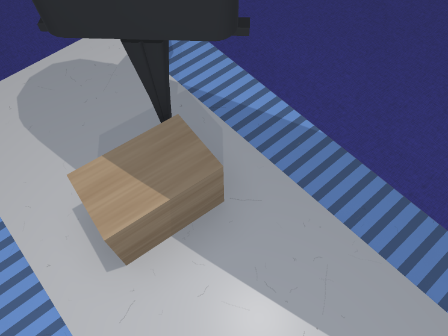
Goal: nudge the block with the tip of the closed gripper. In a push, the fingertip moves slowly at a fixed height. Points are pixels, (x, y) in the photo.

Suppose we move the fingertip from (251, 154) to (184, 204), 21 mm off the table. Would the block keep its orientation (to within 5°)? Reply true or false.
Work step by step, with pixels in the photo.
In the photo, it goes mostly left.
The center of mass is at (152, 189).
The push's line passes below the center of mass.
Pushing left, below the center of mass, turns it clockwise.
Answer: false
